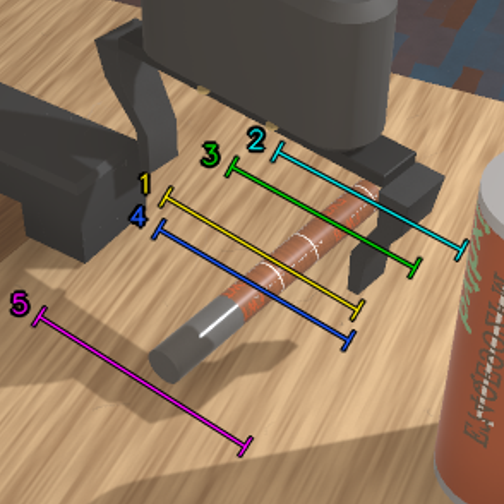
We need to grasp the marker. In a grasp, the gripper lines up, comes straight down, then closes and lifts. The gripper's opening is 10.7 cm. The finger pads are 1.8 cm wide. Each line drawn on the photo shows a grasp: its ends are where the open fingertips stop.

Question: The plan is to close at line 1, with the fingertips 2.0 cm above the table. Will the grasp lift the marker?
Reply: No.
